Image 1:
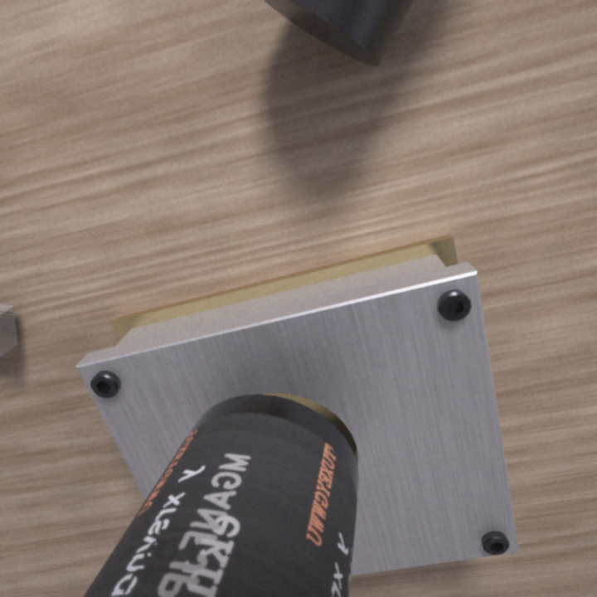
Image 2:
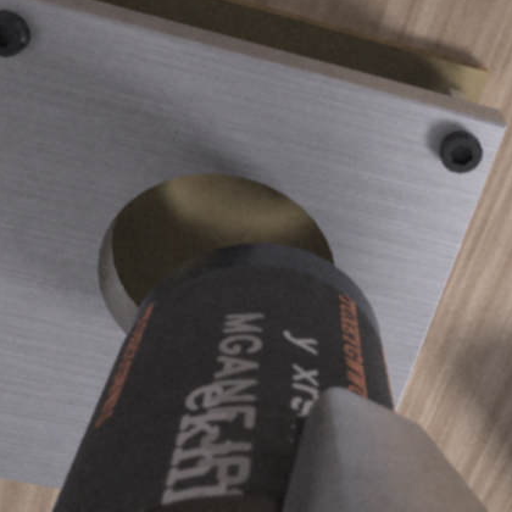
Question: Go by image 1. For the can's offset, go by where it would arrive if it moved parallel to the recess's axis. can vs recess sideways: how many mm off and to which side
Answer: 1.3 mm, left

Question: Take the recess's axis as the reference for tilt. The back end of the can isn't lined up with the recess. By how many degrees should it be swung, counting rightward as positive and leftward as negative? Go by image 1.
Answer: +7.5°

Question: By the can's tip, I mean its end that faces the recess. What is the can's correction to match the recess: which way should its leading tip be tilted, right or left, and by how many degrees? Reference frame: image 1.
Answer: Left, 7.5 degrees

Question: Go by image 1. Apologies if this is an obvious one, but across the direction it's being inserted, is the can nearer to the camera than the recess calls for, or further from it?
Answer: nearer
